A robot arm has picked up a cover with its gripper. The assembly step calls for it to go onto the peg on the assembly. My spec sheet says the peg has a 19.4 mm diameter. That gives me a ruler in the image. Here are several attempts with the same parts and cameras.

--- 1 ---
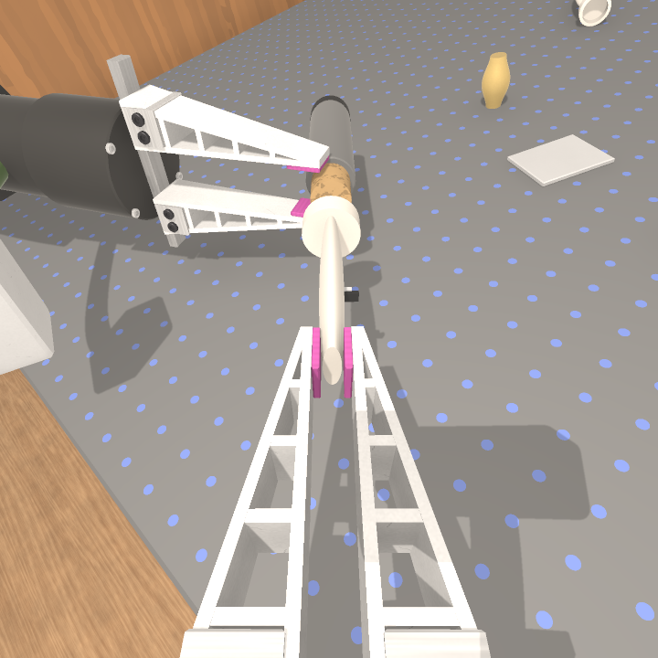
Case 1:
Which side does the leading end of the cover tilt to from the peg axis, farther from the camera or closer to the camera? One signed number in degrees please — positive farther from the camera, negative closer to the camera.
0

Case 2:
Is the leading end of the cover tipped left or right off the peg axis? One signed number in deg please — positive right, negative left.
0

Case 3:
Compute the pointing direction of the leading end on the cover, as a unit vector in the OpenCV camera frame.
[0.00, -0.73, 0.69]

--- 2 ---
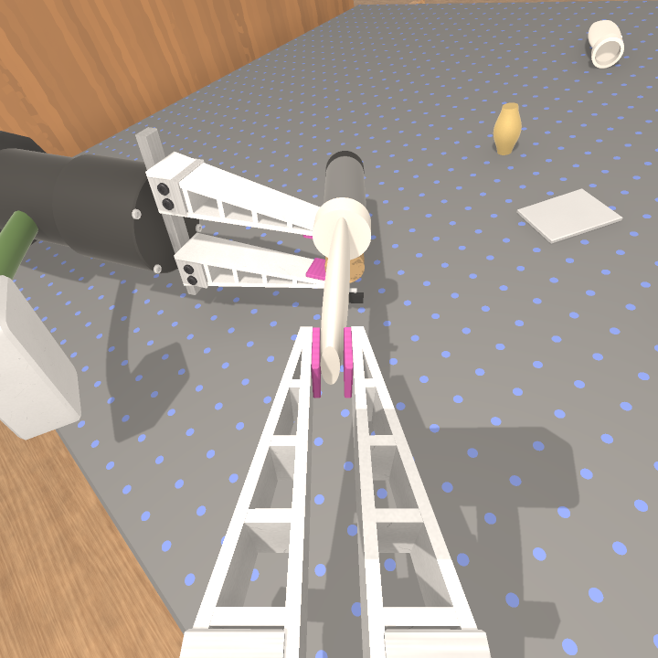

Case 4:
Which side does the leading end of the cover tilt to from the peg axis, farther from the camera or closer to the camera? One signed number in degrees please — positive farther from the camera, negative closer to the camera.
0

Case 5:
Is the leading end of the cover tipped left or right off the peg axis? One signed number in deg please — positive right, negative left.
2

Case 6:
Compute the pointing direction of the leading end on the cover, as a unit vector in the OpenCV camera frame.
[0.07, -0.72, 0.69]

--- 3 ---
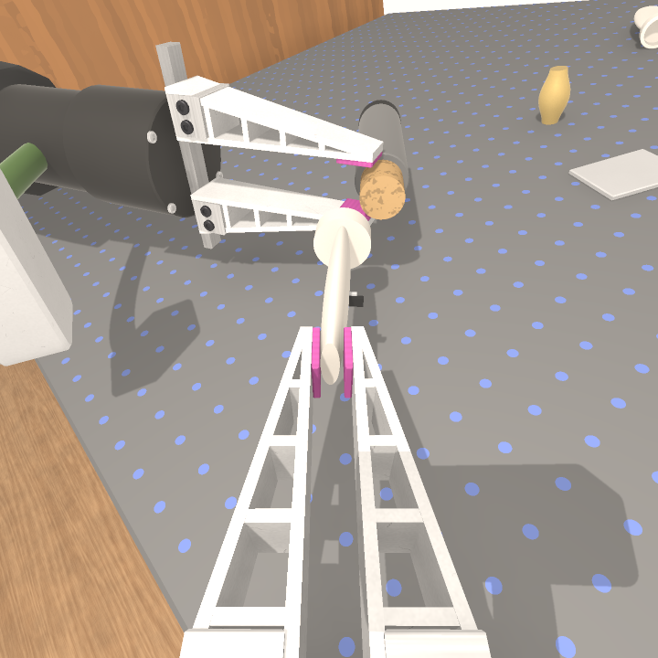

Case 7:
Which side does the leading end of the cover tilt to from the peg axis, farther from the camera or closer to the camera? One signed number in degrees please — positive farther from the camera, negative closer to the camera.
1

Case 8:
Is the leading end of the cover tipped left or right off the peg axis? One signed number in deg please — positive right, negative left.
0

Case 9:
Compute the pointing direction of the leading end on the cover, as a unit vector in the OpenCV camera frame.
[0.08, -0.67, 0.74]

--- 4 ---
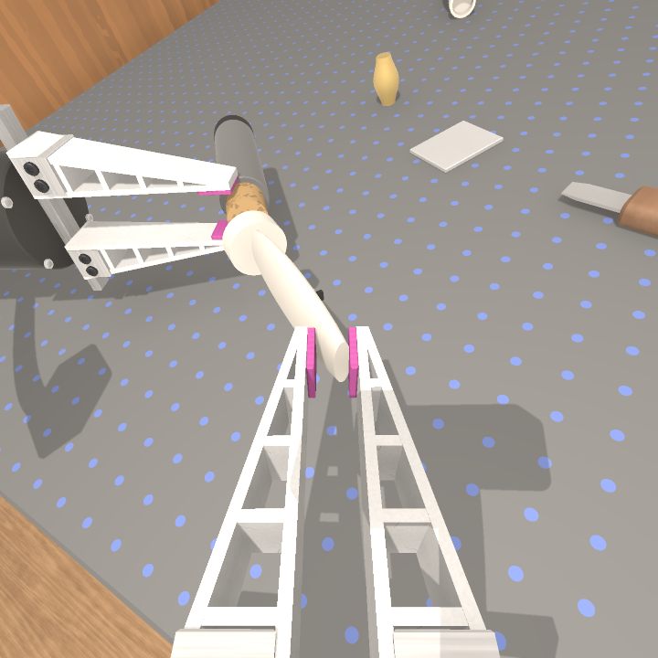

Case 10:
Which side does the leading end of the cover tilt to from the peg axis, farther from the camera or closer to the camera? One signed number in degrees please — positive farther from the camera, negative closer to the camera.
1

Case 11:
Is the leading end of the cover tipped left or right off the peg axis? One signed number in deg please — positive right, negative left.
-15

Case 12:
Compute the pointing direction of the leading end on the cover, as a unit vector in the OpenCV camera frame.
[-0.46, -0.62, 0.64]

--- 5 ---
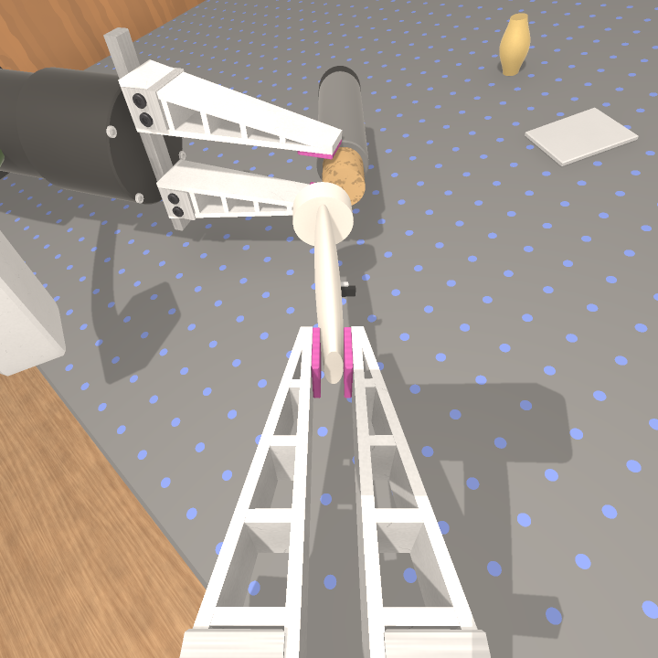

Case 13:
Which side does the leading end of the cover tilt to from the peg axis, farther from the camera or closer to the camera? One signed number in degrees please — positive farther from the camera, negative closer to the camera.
0

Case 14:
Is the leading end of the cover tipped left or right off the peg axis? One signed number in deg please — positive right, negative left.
-3

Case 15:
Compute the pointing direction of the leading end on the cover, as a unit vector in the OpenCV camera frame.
[-0.05, -0.79, 0.61]

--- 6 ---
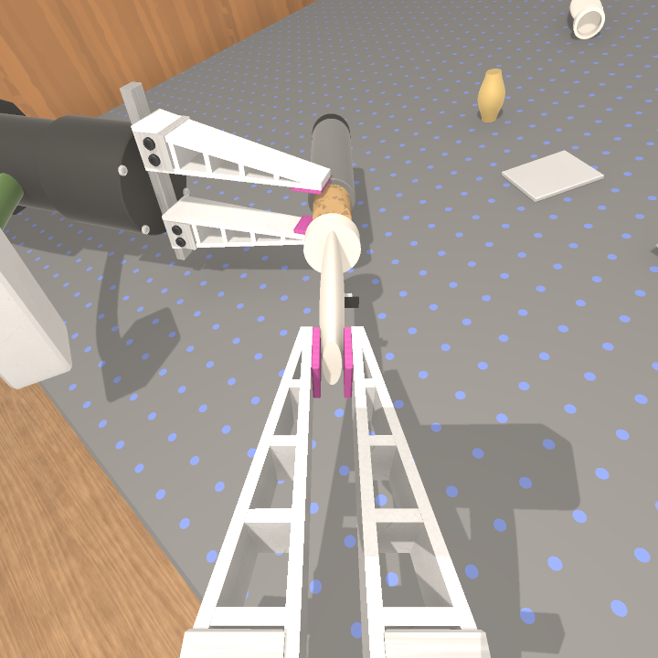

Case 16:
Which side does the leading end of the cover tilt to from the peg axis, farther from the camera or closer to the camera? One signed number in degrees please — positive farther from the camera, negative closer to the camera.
7

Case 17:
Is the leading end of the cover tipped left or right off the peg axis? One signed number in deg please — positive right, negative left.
0

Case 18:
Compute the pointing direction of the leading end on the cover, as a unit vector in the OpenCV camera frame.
[0.01, -0.64, 0.77]

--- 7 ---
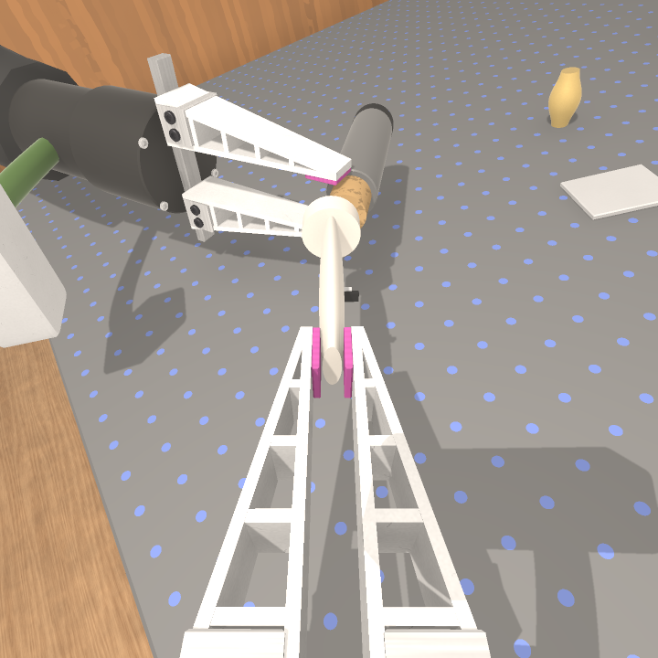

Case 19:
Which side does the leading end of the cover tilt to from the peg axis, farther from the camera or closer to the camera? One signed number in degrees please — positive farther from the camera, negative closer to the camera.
3

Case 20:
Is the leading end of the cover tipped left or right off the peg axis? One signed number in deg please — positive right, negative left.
-11

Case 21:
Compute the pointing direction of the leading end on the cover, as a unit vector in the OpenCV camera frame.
[0.00, -0.73, 0.69]

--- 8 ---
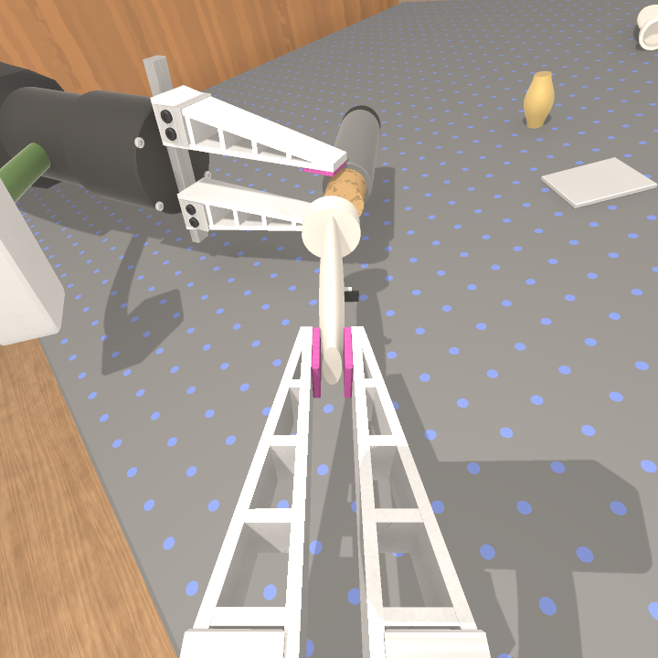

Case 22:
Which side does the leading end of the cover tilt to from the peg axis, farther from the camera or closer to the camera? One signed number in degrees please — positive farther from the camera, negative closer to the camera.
0

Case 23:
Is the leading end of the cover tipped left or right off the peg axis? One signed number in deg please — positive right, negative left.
-8

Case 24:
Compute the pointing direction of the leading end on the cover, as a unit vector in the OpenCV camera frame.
[0.00, -0.73, 0.69]
